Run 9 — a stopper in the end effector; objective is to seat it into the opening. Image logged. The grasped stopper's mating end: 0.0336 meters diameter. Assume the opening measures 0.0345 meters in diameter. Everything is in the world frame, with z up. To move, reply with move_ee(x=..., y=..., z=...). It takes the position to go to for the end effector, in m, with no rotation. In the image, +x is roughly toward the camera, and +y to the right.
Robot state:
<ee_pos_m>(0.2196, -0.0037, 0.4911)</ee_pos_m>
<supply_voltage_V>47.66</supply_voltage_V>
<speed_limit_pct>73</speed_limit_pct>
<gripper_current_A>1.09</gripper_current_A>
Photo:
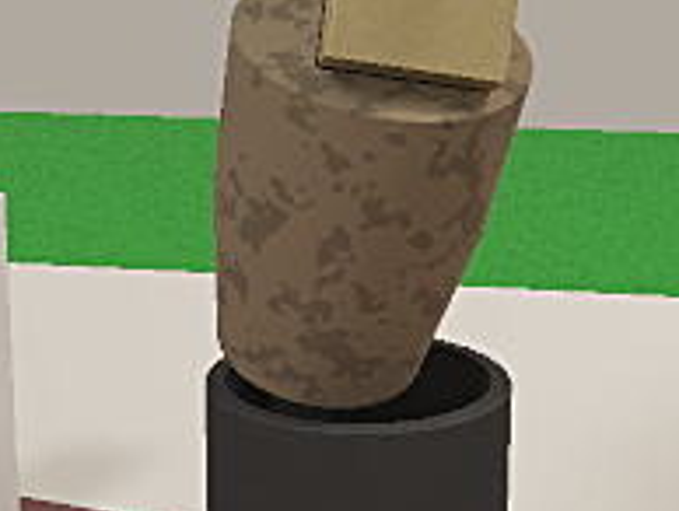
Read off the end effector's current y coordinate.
-0.0037
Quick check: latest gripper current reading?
1.09 A
